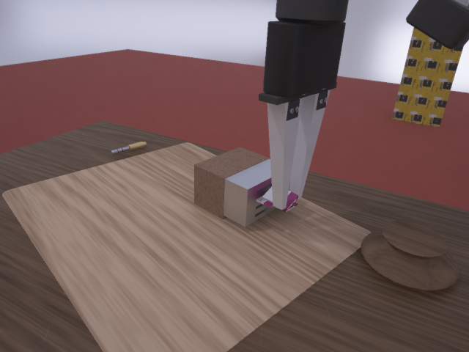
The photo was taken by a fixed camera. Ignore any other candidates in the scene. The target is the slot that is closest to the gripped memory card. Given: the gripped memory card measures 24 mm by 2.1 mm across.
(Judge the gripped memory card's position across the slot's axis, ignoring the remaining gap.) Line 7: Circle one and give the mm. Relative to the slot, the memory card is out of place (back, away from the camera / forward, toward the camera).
Back, away from the camera, 4.6 mm

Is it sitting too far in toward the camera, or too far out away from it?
Too far out away from it

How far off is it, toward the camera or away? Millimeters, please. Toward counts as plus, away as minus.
-4.6 mm

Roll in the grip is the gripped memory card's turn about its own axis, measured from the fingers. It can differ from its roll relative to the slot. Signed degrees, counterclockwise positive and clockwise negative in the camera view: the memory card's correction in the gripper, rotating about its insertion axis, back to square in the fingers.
-16°

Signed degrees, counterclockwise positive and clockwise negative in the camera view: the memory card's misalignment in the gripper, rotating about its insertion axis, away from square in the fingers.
16°

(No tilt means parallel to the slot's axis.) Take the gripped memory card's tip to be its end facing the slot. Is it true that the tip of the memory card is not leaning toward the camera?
No

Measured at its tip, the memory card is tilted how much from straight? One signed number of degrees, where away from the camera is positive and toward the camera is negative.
-7°

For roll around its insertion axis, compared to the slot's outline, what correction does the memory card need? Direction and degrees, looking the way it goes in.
Clockwise 16°
